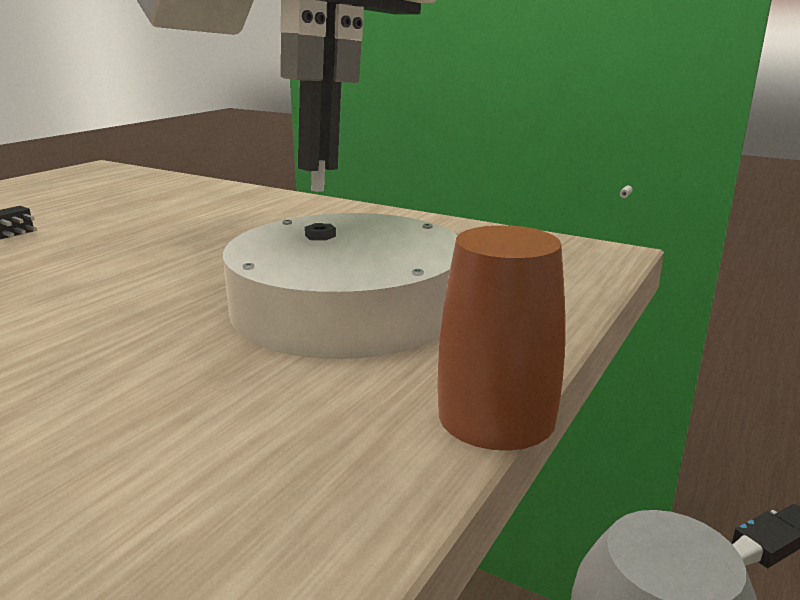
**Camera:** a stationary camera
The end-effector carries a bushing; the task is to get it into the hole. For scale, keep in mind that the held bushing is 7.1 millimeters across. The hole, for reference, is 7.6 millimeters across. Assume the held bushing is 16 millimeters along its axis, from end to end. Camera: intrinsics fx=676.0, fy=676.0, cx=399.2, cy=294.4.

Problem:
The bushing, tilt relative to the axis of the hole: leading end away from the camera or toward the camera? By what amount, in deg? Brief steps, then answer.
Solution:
If it were straight, the bushing would be seen about 76° from end-on
It's seen about 80° from end-on
Its top leans 80 - 76 = 4° away from the camera, so its leading end points toward the camera
Answer: toward, 4°
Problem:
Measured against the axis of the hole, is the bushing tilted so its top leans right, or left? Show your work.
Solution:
Leading end at [317, 190]
10 mm back along its center line: [318, 172]
If it were straight, that would be at [316, 172]
The difference has a component of 1.5 px right
At about 1.82 px/mm, that's 1.5 / 1.82 = 0.8 mm
Its top leans asin(0.8 / 10) = 5° that way, so its leading end points left
Answer: right
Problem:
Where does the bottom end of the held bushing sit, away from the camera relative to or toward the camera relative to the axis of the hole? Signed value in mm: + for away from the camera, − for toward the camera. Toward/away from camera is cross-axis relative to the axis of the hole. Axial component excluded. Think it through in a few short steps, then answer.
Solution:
Leading end at [317, 190], hole at [320, 227]
Gap along the axis ≈ 16.6 mm
Pushed straight in, it lands at [318, 219]
Its miss has a component of 8.1 px away from the camera
Scale that way ≈ 0.52 px/mm
Offset = 8.1 / 0.52 = 15.6 mm
Answer: 15.6
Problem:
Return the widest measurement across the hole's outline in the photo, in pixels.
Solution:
14 px
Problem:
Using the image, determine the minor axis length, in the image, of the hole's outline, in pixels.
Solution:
4 px
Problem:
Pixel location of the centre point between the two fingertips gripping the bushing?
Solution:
[317, 169]
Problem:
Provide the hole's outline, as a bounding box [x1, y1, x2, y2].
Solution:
[313, 225, 327, 229]
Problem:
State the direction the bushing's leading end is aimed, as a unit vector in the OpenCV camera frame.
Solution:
[-0.07, 0.94, 0.32]
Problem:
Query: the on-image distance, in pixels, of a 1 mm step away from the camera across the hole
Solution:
0.5
